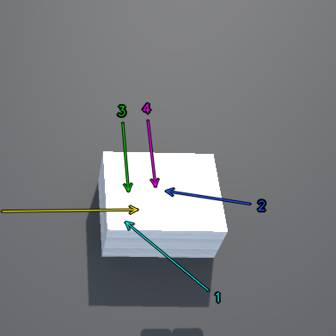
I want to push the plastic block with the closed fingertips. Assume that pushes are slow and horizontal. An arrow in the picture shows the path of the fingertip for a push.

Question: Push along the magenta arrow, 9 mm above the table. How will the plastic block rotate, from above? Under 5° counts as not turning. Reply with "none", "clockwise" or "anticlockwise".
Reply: none
